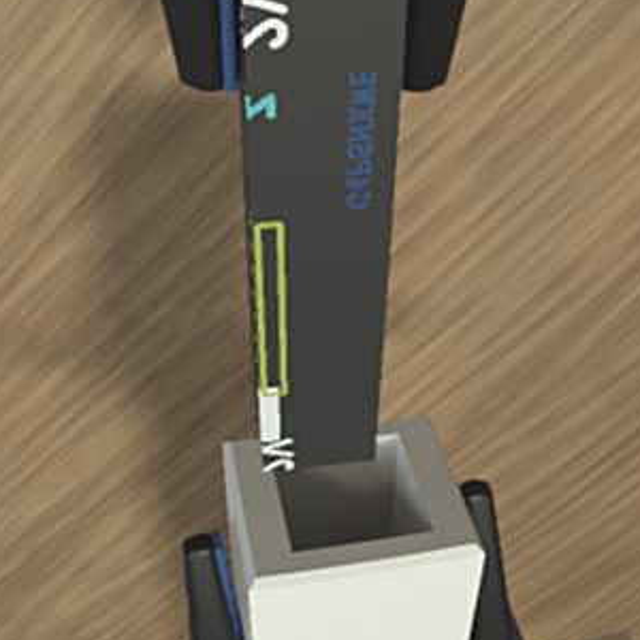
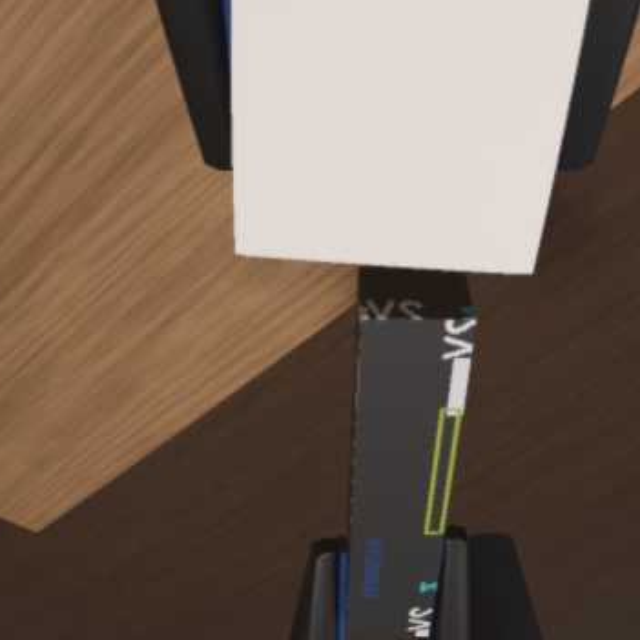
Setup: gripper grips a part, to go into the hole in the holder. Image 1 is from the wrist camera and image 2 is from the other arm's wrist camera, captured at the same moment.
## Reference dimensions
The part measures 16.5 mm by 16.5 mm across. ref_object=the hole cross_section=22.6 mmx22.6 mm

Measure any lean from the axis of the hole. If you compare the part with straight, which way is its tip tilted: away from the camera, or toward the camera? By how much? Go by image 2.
Away from the camera, 6 degrees
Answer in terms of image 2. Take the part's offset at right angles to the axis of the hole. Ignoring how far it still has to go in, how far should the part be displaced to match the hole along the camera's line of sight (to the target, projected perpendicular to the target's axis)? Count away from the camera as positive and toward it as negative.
-0.7 mm
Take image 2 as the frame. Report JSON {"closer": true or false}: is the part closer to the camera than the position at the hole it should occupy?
{"closer": false}
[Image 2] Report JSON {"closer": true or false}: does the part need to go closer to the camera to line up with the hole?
{"closer": true}
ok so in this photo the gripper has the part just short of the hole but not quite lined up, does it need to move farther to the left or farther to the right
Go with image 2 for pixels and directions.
farther to the left
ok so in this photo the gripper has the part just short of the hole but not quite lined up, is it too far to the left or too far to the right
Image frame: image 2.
too far to the right
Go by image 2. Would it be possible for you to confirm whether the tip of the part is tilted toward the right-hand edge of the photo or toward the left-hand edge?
It is tilted toward the left-hand edge.
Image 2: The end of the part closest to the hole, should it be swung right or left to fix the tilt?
It should be swung right.
